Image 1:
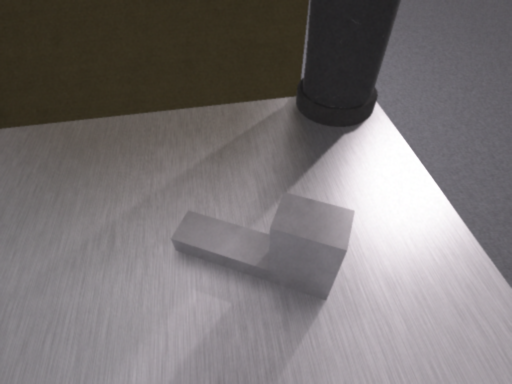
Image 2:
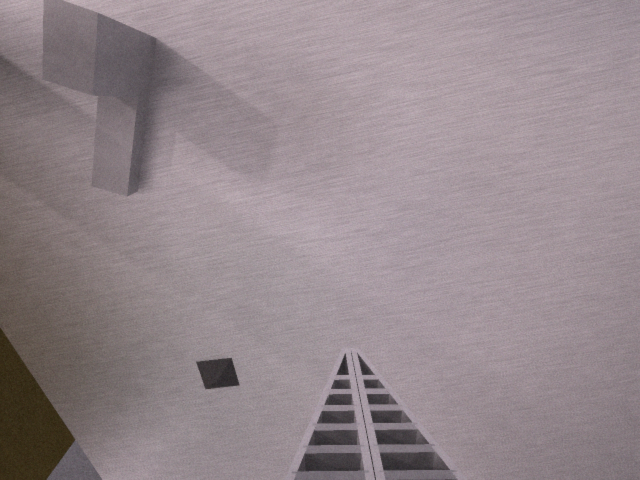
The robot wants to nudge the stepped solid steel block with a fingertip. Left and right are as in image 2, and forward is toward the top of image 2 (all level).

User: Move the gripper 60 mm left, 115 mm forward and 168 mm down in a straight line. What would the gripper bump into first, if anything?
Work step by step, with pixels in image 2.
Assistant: Path of the gripper's tip: (350, 361) to (241, 42)
Height above the table: 196 mm to 28 mm
Nothing is in the way.
Answer: Nothing
